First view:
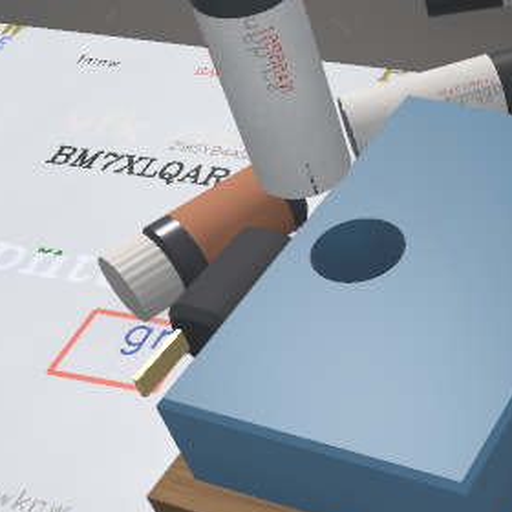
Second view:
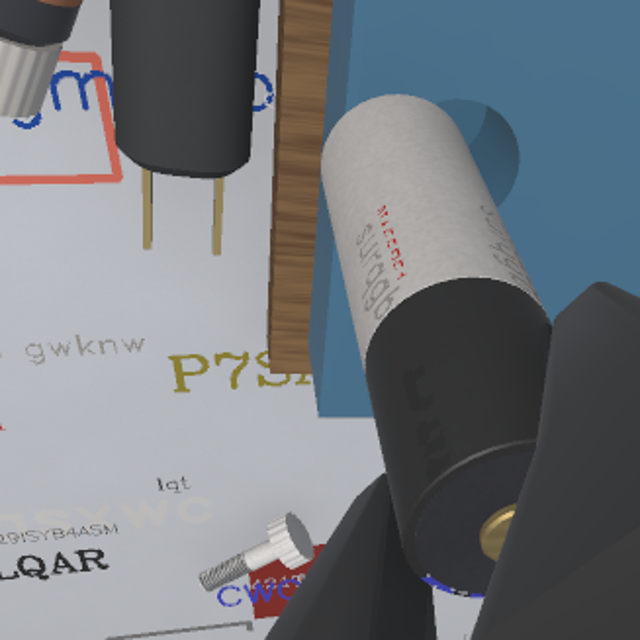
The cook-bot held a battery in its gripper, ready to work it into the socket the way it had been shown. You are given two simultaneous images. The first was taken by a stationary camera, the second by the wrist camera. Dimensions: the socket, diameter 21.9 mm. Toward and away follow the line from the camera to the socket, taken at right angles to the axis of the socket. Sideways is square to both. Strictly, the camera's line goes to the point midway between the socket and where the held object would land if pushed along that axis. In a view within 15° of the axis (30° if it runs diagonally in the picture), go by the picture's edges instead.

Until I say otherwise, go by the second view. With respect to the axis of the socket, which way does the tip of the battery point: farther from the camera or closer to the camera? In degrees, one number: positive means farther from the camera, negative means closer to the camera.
-1
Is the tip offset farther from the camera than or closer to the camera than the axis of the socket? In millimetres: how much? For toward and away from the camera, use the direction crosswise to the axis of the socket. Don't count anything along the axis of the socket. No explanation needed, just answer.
11.6 mm closer
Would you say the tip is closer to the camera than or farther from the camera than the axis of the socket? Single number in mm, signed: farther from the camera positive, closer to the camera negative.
-11.6
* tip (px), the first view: [304, 169]
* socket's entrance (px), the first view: [357, 249]
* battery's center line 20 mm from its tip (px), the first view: [279, 94]
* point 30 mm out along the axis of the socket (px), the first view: [324, 142]
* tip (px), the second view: [394, 166]
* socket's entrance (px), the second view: [454, 166]
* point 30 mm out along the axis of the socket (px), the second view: [497, 261]
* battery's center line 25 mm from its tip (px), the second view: [426, 260]
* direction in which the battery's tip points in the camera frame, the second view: [-0.23, -0.69, 0.69]
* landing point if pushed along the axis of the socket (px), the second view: [379, 122]
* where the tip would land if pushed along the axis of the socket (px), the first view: [321, 221]
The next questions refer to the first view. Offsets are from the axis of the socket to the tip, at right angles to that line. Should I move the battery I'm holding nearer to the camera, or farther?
I should move it nearer.
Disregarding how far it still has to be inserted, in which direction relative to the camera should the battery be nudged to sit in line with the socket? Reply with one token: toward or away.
toward
